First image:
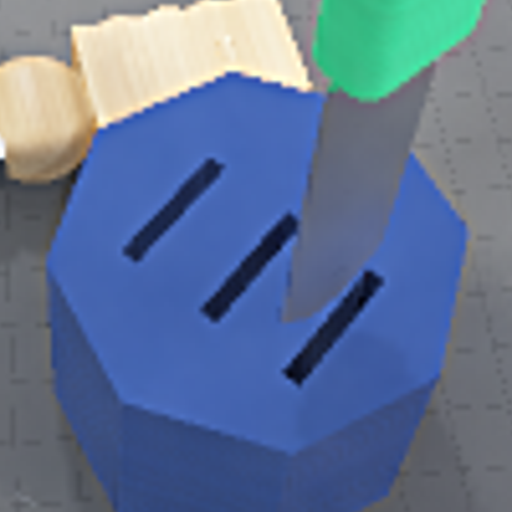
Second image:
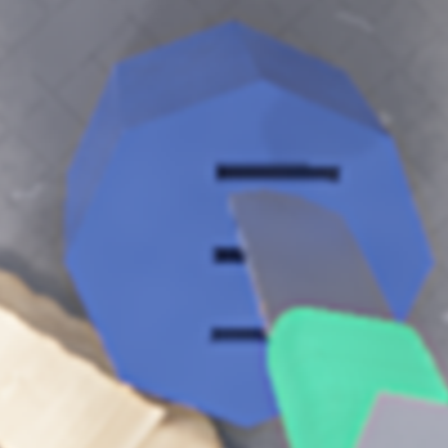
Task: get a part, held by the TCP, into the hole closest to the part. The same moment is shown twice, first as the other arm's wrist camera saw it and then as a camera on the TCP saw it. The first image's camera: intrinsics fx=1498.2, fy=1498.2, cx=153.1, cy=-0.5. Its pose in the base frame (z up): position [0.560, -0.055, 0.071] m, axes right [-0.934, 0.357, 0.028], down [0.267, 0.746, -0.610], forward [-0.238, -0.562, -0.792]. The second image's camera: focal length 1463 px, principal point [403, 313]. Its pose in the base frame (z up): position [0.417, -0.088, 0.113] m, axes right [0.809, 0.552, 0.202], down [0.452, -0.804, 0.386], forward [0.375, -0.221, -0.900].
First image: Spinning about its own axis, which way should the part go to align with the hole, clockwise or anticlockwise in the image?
It should go anticlockwise.
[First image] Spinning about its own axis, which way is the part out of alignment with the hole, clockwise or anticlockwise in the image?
It's out clockwise.
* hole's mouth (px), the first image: [334, 325]
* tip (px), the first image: [324, 304]
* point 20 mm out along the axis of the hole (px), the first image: [351, 267]
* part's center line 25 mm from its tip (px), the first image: [344, 227]
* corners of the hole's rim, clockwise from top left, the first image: [368, 268], [385, 280], [299, 386], [281, 373]
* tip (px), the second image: [280, 193]
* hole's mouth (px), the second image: [278, 172]
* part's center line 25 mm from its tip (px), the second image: [298, 238]
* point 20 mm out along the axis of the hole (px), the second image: [292, 206]
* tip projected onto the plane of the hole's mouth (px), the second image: [277, 186]
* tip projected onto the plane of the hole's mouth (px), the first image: [321, 315]
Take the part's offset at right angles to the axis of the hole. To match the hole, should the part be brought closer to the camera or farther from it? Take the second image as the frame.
Closer
